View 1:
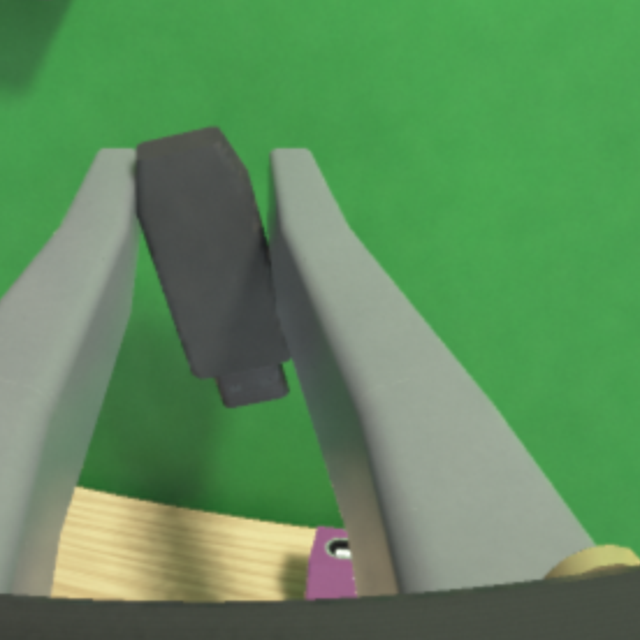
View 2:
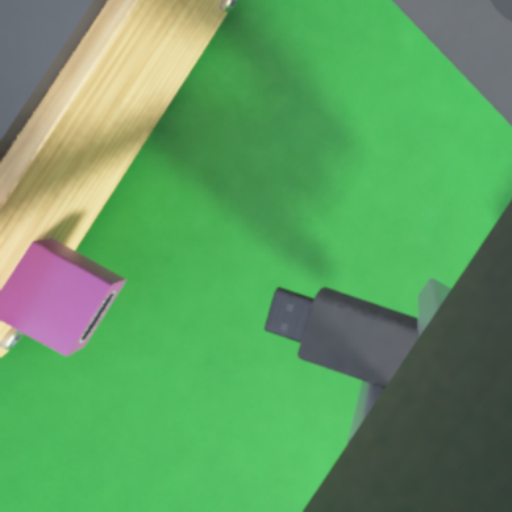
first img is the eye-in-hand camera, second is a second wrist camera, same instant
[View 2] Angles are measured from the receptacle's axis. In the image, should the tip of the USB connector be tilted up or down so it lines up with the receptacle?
up
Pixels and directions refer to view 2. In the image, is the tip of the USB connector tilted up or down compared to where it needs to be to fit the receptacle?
down
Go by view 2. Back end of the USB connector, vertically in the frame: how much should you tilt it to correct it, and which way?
10°, down
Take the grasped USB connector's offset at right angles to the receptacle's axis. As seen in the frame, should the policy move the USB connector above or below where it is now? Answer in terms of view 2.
Below
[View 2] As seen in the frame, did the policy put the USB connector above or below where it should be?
Above
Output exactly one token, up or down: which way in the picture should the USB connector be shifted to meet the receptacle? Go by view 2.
down
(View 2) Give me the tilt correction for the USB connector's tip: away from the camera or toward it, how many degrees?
Toward the camera, 12°
